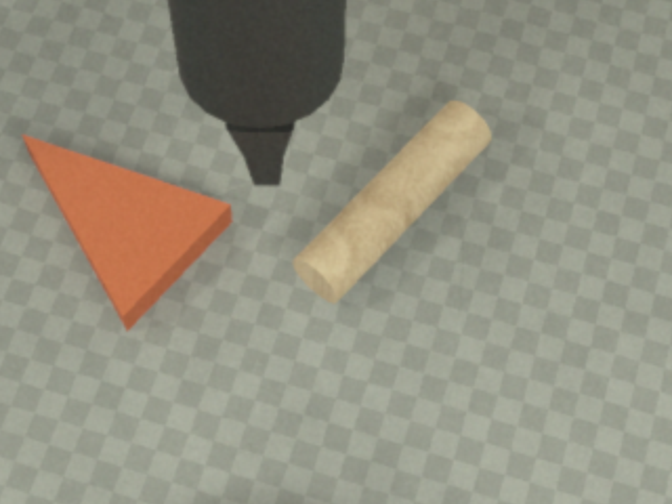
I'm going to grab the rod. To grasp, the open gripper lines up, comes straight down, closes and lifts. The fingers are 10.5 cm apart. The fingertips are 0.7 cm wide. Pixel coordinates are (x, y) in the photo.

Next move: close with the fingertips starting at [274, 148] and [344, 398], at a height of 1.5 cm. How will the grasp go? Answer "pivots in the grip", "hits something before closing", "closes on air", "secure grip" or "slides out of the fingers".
slides out of the fingers
